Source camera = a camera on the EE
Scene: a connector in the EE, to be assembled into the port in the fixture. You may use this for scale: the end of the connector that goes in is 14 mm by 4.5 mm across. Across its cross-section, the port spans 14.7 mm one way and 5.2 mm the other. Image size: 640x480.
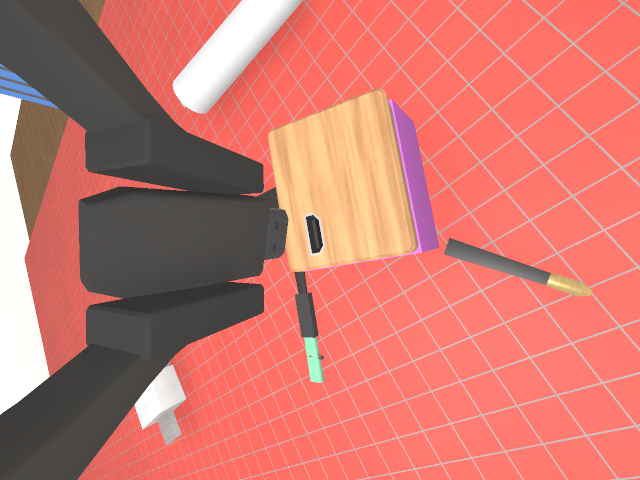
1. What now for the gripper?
Swing the connector's rear end 4° up in the image and 17° towards the camera, pivoting on its tip. Roll it 24° counterclockwise, as seen from its rear end. Shift the connector 3.0 mm away from the camera. Then guide it straight in.
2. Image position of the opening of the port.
(314, 233)
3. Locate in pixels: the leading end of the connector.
(281, 234)
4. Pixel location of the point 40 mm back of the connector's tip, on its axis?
(114, 243)
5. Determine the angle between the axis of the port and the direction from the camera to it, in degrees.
24°
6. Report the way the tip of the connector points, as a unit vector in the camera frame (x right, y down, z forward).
[0.65, -0.06, 0.76]
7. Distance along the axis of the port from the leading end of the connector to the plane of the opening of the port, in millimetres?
29.9 mm
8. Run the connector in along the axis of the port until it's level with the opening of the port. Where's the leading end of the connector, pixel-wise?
(321, 235)
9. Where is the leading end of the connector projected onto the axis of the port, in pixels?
(272, 232)
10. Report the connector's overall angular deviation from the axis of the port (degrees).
18°
